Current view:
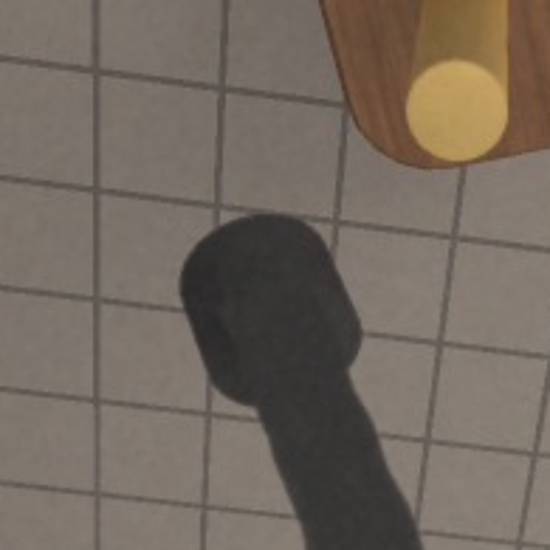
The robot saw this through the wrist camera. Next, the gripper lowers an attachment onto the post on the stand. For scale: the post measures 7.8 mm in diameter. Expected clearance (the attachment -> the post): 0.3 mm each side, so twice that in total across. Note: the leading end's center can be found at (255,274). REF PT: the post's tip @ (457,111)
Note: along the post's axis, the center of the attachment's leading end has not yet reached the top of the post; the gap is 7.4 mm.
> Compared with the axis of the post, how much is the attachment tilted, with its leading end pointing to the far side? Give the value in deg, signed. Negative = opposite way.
-12
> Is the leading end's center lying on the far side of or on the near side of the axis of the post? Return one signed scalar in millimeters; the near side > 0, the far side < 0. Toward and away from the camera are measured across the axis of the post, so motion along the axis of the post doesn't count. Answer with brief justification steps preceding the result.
Leading end at (255,274), post at (457,111)
Gap along the axis ≈ 7.4 mm
Pushed straight on, it lands at (266,236)
Its miss has a component of 164.5 px to the far side
Scale that way ≈ 12.17 px/mm
Offset = 164.5 / 12.17 = 13.5 mm
So: -13.5
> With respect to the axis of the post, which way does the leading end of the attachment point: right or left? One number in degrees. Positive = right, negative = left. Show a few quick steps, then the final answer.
Leading end at (255,274)
20 mm back along its center line: (328,458)
If it were straight, that would be at (217,399)
The difference has a component of 119.3 px right
At about 14.91 px/mm, that's 119.3 / 14.91 = 8.0 mm
Its rear end leans asin(8.0 / 20) = 24° that way, so its leading end points left
So: -24
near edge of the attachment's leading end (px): (271,211)
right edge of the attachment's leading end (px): (328,271)
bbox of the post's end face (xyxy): [407, 61, 507, 160]
